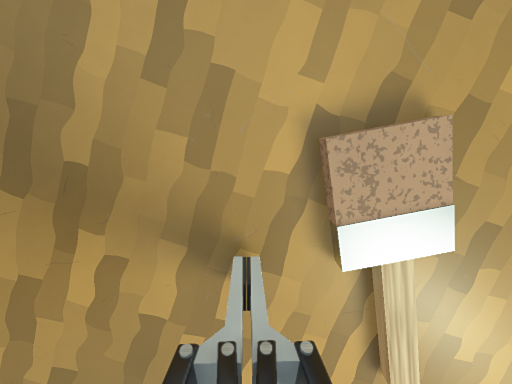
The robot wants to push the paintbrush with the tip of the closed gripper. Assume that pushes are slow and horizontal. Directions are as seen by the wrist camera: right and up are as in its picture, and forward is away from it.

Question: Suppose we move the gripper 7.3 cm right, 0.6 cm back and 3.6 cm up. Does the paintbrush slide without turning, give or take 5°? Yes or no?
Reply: No

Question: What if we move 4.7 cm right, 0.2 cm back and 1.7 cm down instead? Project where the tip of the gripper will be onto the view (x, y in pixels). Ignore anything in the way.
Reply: (331, 302)
